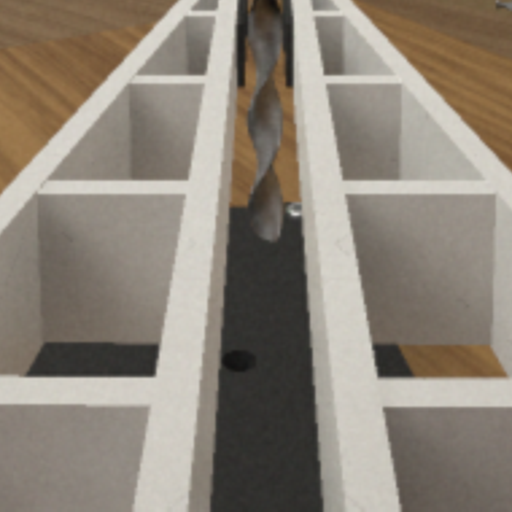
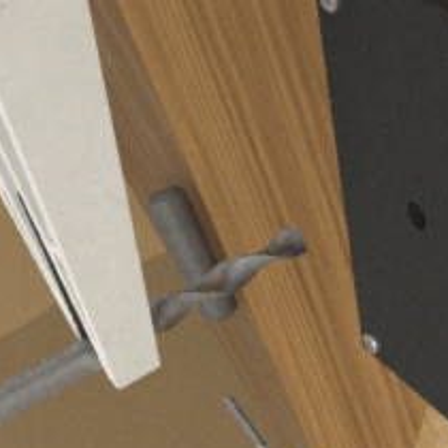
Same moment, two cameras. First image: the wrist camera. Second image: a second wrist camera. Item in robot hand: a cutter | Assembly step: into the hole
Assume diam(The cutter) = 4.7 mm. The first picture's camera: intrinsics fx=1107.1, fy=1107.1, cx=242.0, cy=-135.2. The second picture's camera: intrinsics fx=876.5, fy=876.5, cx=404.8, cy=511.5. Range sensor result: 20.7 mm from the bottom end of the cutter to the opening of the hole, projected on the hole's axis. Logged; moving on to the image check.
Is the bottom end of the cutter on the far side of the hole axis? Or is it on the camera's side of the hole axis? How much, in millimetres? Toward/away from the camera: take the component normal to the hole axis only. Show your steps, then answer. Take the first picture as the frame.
The first picture: leading end at [265, 233], hole at [239, 360]
The second picture: leading end at [300, 238], hole at [416, 215]
Let g be the gap along the axis, d the offset away from the first picture's camera, and s the offset to the right in the first picture
s ≈ 3.4 mm
In the first picture it looks 14.9 mm out along the axis: 0.84 g + 0.55 d - 0.01 s = 14.9
In the second picture it looks -5.4 mm across the axis (down is positive): 0.61 d - 0.79 s = -5.4
Solving: g = 20.7 mm, d = -4.4 mm
=> 4.4 mm to the camera's side
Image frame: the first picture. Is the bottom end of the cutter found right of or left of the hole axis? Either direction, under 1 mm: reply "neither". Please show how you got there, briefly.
Leading end at [265, 233], hole at [239, 360]
Gap along the axis ≈ 20.7 mm
Pushed straight in, it lands at [264, 381]
Its miss has a component of 25.3 px right
Scale that way ≈ 7.48 px/mm
Offset = 25.3 / 7.48 = 3.4 mm
=> right
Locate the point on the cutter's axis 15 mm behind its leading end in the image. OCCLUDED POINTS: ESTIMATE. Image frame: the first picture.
[265, 122]
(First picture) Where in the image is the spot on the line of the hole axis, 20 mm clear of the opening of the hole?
[239, 222]
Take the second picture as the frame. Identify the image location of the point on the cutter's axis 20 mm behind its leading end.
[189, 299]
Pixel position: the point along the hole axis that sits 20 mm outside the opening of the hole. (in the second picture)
[317, 270]
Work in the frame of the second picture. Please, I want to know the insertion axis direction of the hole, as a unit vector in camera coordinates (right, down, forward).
[0.78, -0.54, 0.33]
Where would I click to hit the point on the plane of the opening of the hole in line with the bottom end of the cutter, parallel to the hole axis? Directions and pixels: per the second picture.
[404, 182]
